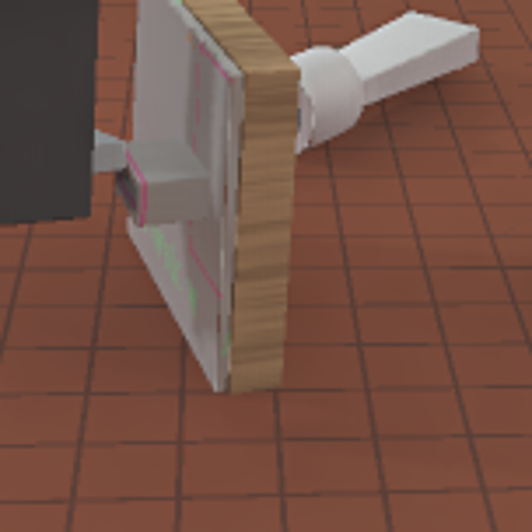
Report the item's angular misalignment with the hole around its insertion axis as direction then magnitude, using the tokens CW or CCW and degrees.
CCW 13
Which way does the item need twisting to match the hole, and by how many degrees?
Clockwise, 13°
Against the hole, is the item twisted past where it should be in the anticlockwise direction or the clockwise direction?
anticlockwise
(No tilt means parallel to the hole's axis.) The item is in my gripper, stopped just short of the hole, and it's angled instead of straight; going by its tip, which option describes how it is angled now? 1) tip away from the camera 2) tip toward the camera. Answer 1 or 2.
1
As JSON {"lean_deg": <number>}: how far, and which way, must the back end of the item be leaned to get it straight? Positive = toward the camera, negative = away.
{"lean_deg": -6}
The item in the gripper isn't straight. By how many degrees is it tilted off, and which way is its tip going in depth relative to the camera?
6°, tip away from the camera
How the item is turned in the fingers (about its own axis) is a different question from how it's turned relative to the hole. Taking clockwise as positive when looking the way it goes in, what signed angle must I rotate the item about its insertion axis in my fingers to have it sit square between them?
13°
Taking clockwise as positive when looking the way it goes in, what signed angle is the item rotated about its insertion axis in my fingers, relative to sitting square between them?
-13°
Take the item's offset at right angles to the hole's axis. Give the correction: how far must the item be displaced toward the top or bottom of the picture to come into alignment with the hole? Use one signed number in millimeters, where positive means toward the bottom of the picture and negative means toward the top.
+6.1 mm
